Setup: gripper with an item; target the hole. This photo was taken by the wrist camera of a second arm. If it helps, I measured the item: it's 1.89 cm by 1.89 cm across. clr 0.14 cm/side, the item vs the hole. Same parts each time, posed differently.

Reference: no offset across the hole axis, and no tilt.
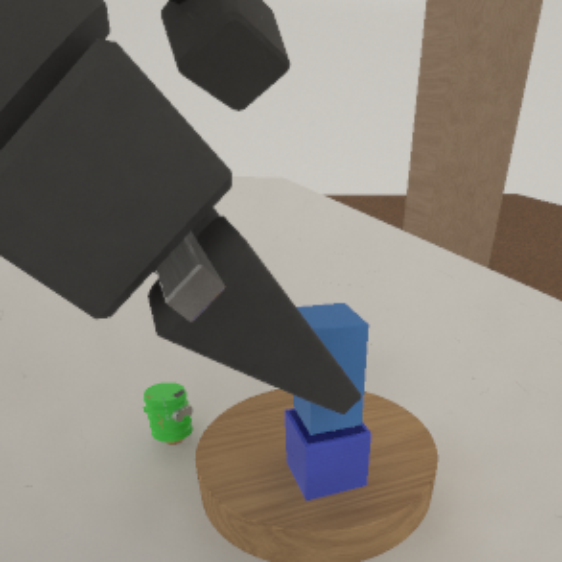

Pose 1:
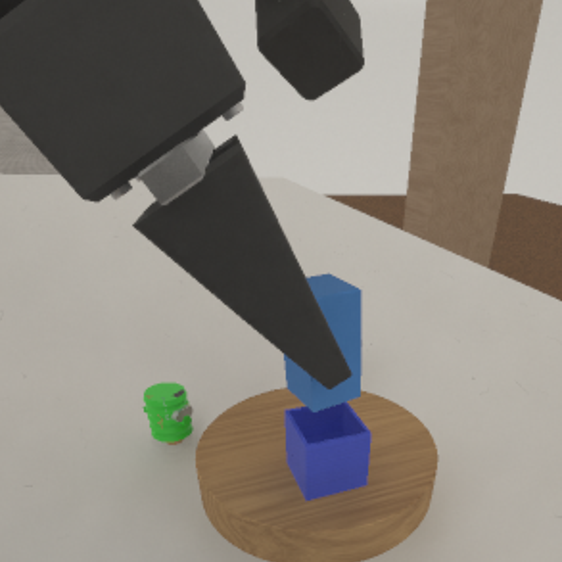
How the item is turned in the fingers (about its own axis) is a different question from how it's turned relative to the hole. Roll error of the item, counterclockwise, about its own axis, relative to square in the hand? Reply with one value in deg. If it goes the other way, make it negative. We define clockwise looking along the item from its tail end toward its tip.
21
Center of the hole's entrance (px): (326, 421)
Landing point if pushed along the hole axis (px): (323, 418)

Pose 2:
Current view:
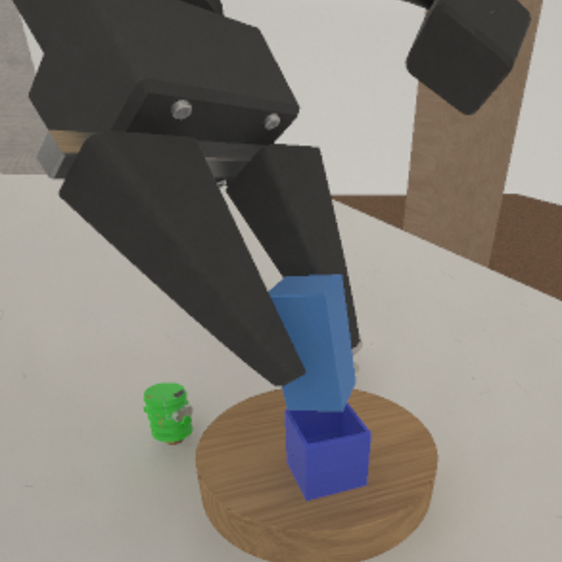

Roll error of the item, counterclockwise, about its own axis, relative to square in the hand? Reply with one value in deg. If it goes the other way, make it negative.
18
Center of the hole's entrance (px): (326, 421)
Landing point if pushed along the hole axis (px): (322, 427)
